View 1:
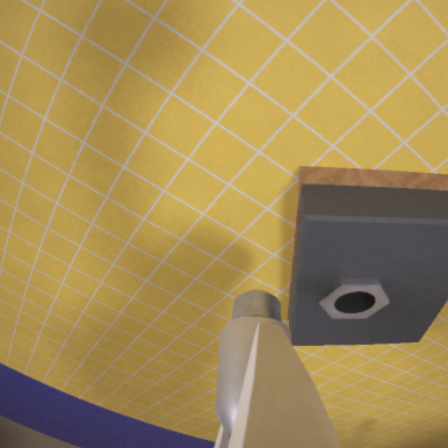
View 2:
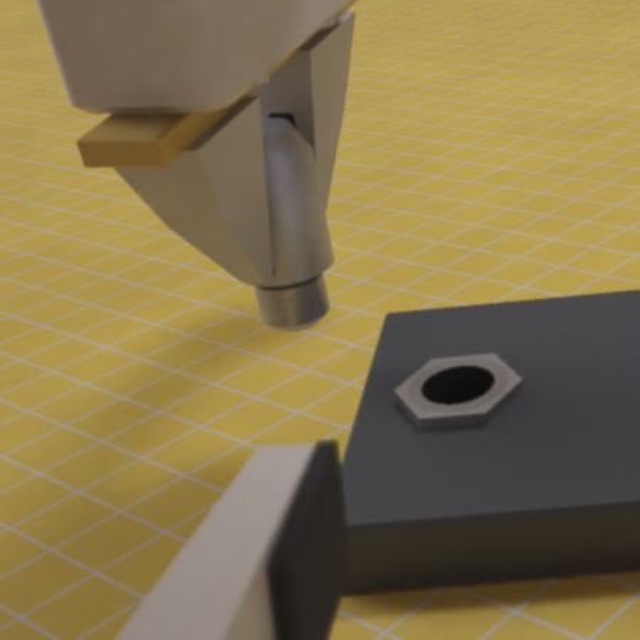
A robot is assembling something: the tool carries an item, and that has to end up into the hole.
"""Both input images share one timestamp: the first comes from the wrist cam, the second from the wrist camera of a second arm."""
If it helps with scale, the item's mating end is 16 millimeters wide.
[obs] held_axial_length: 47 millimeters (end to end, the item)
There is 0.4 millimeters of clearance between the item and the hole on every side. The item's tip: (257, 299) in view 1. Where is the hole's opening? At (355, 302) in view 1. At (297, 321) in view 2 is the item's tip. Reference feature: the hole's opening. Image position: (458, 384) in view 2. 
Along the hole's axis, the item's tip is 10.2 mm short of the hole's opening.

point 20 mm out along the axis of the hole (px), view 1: (360, 348)
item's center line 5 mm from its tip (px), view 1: (256, 311)
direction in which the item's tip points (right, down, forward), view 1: [-0.04, -0.68, 0.73]
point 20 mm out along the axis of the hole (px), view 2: (443, 306)
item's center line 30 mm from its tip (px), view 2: (272, 201)
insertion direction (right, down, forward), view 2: [0.10, 0.88, 0.47]
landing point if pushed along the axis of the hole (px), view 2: (306, 359)
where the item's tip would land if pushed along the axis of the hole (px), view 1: (258, 275)
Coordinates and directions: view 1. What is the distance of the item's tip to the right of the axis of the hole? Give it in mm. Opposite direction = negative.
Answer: -35.5
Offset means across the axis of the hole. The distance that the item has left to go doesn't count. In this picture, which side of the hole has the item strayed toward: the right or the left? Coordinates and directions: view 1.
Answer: It has strayed toward the left.
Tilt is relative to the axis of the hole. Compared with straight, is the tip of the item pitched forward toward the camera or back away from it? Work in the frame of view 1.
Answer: The tip is pitched back away from the camera.
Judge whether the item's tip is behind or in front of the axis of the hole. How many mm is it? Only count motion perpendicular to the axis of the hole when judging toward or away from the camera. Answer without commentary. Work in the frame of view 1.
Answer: in front, 22.6 mm
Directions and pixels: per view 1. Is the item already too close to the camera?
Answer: Yes
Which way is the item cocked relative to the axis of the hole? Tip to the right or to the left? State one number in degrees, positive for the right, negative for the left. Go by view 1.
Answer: -1
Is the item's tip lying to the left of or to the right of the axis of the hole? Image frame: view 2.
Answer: left
